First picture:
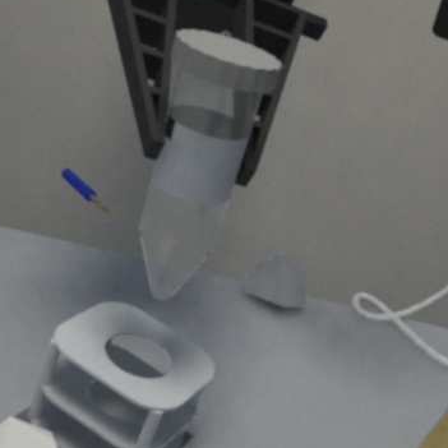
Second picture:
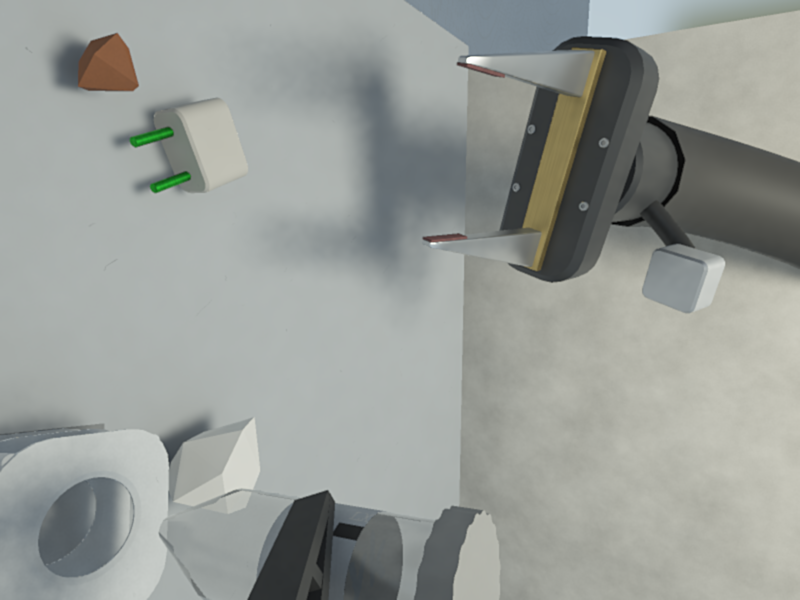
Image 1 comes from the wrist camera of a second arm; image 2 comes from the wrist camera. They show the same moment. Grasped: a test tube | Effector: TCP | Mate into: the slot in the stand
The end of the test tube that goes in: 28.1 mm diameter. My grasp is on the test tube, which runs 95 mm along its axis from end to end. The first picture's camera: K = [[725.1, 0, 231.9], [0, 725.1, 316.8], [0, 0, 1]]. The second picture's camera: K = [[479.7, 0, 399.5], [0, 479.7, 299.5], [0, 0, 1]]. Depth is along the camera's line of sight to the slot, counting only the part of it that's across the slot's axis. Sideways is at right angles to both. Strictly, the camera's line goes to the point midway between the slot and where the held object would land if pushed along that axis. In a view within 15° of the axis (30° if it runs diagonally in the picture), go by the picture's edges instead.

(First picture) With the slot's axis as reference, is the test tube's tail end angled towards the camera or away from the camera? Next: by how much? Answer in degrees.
towards, 2°

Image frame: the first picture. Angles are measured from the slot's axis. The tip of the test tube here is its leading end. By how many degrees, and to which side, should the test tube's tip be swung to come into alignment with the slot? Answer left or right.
5 degrees, left

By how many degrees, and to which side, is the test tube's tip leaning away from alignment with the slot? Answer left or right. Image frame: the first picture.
5 degrees, right

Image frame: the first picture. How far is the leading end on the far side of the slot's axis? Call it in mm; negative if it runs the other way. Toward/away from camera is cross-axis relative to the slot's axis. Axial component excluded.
-4.9

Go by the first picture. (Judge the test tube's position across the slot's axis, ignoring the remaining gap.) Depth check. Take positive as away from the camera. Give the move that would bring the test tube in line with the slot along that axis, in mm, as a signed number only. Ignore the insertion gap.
+4.9

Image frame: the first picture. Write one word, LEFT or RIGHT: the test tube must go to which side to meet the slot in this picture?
RIGHT

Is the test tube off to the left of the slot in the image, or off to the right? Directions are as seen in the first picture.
It's off to the left.
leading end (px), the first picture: [160, 295]
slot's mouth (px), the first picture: [140, 353]
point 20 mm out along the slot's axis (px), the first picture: [155, 314]
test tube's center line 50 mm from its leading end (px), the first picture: [193, 177]
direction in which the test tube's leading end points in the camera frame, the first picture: [-0.28, 0.81, 0.52]
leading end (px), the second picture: [169, 528]
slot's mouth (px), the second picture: [91, 525]
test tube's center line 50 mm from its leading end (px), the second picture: [305, 560]
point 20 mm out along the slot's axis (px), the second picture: [129, 532]
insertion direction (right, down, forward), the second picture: [-0.87, 0.12, 0.48]
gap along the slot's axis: 32.0 mm
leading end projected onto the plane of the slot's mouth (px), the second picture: [107, 517]
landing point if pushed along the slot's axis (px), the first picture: [136, 359]

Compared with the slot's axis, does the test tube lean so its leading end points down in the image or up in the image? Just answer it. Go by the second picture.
up

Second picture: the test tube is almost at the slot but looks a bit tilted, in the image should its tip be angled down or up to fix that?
its tip should be angled down.

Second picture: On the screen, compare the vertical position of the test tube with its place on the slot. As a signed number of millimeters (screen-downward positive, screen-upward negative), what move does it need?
+3.0 mm
